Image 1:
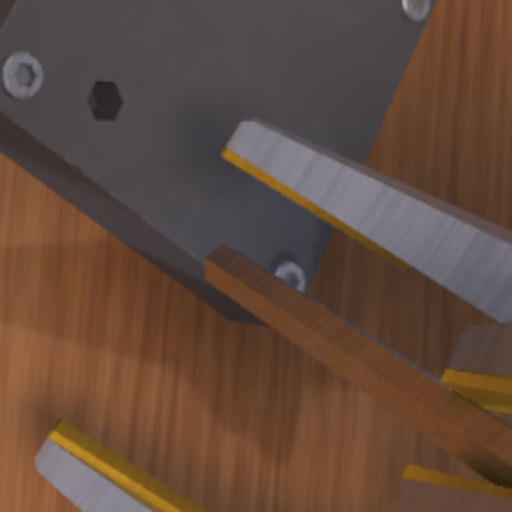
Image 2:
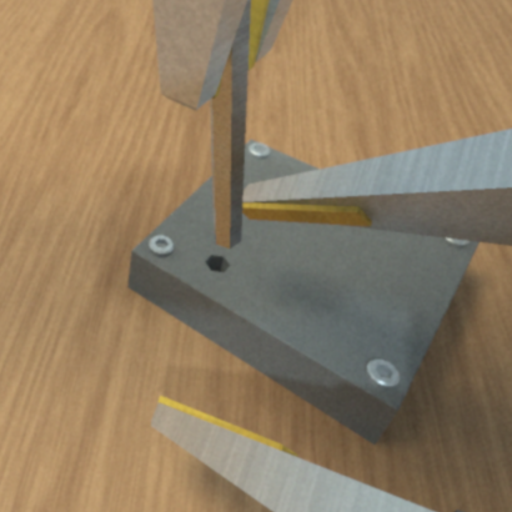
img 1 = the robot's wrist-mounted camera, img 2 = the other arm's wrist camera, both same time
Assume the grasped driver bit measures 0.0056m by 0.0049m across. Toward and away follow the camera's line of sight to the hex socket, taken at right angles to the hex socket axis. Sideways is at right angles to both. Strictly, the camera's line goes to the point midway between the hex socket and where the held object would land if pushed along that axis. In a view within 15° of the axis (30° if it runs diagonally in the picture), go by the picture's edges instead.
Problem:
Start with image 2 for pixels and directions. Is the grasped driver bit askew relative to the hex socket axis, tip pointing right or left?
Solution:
right

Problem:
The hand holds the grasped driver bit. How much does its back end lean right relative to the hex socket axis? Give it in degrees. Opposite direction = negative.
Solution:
-7

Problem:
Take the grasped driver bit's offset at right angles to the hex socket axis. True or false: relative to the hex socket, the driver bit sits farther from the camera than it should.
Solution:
False

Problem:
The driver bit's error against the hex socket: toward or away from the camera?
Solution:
Toward

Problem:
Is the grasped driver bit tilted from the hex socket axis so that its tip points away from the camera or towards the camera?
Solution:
away

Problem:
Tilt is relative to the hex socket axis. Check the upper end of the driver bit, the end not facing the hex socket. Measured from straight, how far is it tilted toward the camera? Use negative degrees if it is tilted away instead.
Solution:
17°

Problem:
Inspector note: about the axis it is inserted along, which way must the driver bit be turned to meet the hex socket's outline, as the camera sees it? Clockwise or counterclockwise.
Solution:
counterclockwise

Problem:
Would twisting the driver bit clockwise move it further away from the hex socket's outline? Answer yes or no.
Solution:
Yes

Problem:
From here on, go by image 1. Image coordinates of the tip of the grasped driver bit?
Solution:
(221, 264)

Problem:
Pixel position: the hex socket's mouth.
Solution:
(105, 101)

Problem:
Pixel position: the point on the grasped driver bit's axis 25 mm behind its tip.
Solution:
(331, 339)

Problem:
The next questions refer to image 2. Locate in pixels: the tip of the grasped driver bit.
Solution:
(227, 237)

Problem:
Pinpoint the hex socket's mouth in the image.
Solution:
(217, 263)

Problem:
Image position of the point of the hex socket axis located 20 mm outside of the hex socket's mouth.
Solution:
(231, 206)

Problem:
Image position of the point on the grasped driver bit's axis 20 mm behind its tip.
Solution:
(227, 178)

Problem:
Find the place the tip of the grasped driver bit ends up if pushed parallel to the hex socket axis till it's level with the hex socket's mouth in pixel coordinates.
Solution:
(204, 331)

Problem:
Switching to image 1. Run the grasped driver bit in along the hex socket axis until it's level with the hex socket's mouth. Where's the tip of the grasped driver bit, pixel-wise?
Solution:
(83, 252)

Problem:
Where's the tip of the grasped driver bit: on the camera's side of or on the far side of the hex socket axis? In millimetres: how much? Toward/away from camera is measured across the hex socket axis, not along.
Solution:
3.4 mm to the camera's side

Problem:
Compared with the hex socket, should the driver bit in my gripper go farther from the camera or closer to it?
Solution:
It should go farther from the camera.
